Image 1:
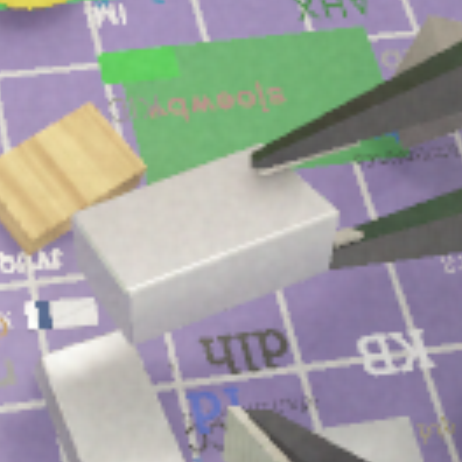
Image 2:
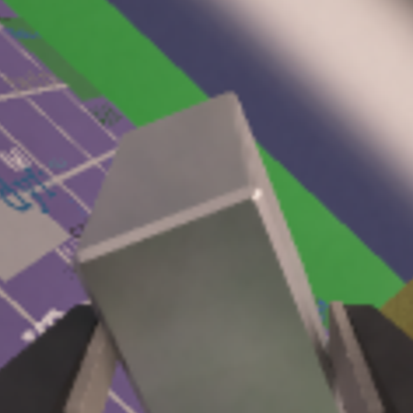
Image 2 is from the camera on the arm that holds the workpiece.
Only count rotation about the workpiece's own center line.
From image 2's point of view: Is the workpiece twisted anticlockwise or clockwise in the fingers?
Anticlockwise
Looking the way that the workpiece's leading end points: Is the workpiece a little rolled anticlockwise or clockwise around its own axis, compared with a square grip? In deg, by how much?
Anticlockwise, 21°
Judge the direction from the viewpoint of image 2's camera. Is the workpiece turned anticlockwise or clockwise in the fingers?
Anticlockwise
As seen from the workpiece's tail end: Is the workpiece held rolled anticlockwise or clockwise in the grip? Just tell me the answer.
Anticlockwise
